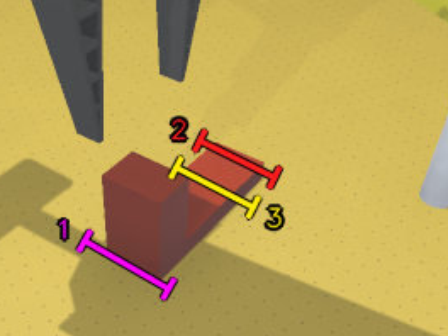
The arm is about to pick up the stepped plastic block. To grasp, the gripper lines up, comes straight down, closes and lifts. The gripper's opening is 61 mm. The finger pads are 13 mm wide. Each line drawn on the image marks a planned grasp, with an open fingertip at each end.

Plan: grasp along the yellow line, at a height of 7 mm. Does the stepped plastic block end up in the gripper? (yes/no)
yes
